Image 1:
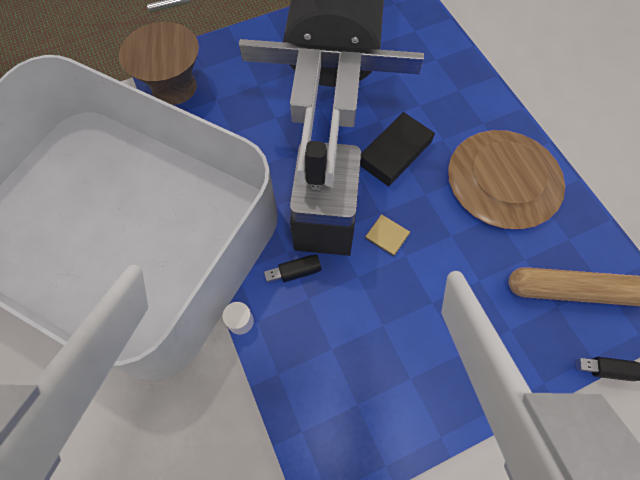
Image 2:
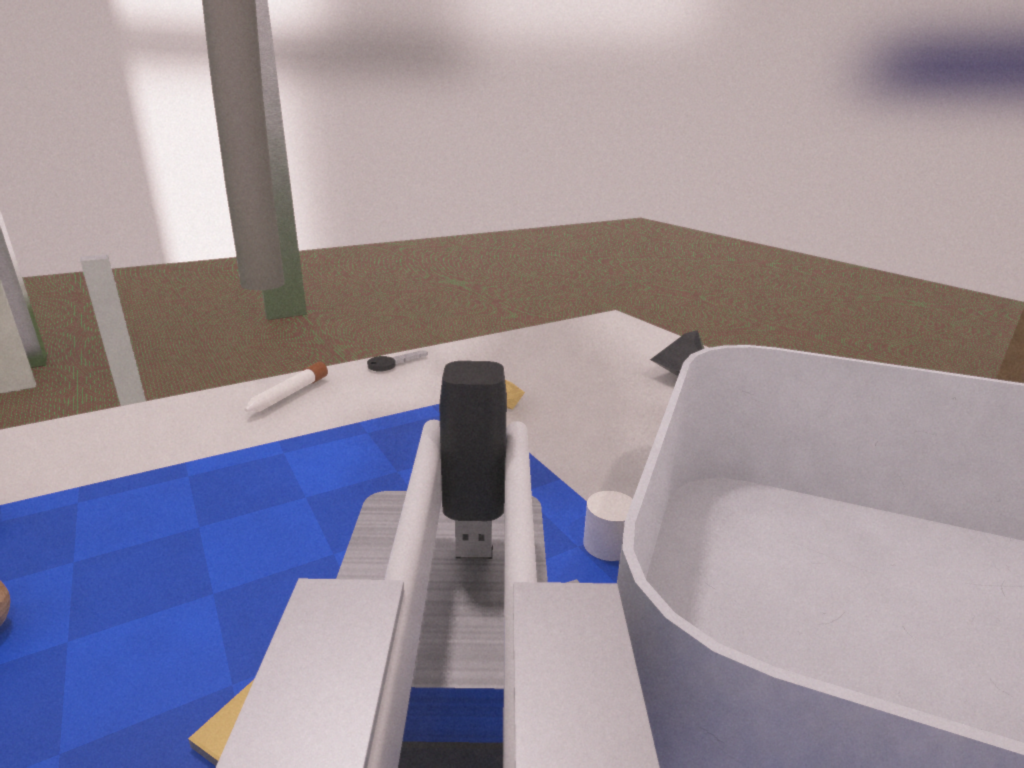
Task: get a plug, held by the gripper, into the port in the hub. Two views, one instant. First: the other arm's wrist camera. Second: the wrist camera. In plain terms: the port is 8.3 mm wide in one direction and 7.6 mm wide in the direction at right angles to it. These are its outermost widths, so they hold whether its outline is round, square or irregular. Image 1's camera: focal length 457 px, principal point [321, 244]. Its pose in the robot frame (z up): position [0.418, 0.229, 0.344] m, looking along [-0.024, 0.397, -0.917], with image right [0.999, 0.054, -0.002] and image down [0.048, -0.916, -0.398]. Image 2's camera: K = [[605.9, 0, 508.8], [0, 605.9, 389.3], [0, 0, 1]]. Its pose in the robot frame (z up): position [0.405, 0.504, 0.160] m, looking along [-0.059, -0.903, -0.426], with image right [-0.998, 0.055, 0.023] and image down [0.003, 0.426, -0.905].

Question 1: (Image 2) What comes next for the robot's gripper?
It's lined up and straight, so guide it straight in.

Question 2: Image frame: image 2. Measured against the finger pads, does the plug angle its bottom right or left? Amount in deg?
0 degrees

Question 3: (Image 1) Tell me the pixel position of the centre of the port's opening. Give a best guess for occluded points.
[316, 186]

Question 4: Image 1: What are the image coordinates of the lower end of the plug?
[316, 186]

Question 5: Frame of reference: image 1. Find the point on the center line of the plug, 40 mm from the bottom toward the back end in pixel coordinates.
[315, 152]

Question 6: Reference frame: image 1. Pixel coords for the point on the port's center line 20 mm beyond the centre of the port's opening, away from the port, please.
[315, 170]

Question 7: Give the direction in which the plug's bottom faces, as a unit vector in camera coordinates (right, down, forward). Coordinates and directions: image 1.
[0.00, 0.40, 0.92]

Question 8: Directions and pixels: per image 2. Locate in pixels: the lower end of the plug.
[474, 547]

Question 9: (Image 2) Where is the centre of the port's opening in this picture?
[474, 547]

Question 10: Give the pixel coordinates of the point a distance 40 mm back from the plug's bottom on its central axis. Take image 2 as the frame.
[473, 389]

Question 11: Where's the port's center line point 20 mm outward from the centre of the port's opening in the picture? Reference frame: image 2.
[474, 473]

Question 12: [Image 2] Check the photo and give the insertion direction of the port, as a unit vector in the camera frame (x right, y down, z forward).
[-0.02, 0.90, 0.43]

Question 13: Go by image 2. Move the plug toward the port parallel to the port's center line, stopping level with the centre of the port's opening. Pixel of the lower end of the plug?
[474, 547]

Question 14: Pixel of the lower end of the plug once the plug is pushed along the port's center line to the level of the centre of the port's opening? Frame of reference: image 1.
[316, 186]
